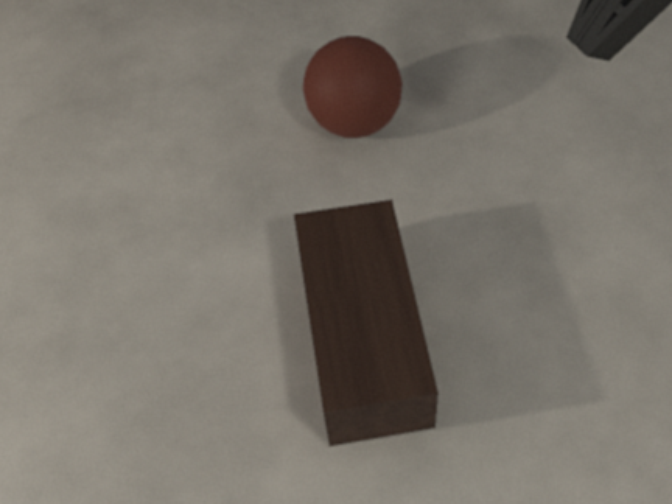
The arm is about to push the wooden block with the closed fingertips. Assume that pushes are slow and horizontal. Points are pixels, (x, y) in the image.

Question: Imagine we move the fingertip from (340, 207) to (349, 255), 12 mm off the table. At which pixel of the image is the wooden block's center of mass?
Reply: (362, 317)

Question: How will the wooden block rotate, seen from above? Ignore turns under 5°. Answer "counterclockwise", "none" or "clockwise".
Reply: none
